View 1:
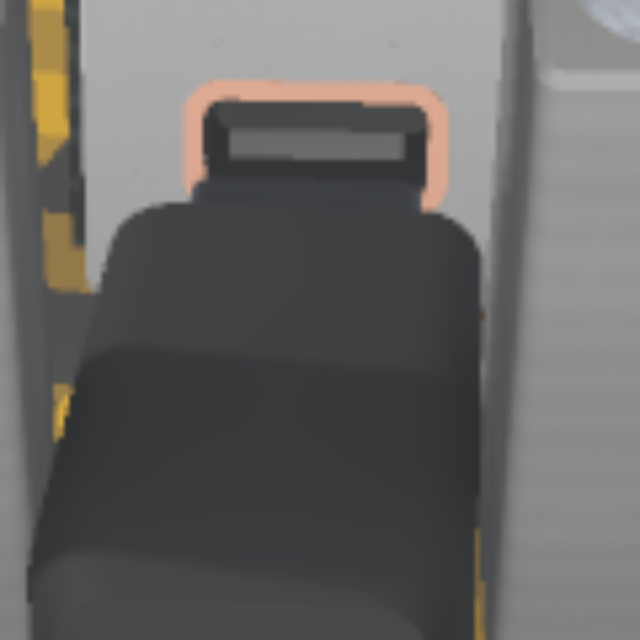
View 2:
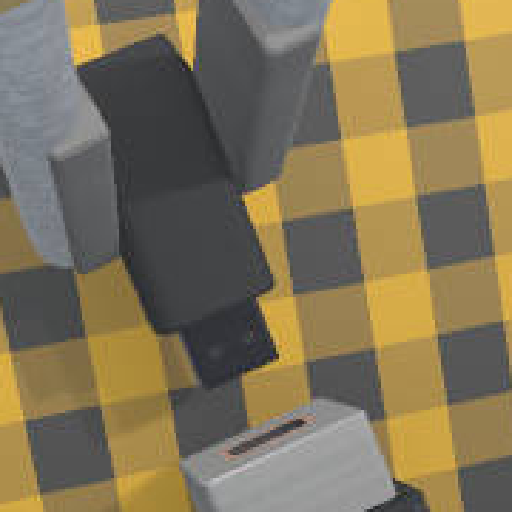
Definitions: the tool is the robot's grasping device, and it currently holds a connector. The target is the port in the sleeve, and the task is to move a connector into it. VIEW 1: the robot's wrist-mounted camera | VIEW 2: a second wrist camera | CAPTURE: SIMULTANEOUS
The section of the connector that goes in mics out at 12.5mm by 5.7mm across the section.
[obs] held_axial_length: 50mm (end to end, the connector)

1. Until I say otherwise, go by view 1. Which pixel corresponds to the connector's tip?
[306, 226]
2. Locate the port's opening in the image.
[315, 150]
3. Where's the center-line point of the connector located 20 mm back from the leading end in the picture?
[284, 387]
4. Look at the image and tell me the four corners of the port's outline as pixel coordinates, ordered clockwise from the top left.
[203, 98], [428, 103], [426, 201], [204, 196]
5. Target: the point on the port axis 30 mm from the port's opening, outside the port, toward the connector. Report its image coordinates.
[288, 378]
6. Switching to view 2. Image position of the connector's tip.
[239, 373]
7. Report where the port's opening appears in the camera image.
[266, 437]
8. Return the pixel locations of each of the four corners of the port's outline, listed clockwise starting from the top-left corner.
[224, 451], [297, 418], [309, 423], [233, 457]
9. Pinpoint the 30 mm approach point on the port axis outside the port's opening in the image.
[191, 257]
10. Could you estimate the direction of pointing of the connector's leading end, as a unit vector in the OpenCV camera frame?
[0.38, 0.91, 0.16]
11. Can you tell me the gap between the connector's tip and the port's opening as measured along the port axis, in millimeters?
10.9
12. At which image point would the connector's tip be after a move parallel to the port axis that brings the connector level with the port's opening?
[266, 437]
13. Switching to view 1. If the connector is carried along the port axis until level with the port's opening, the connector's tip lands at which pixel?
[315, 151]
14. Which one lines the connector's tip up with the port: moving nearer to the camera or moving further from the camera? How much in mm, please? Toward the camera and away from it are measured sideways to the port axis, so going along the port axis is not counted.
0.1 mm nearer
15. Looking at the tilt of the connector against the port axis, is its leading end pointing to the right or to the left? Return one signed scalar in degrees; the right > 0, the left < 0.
0
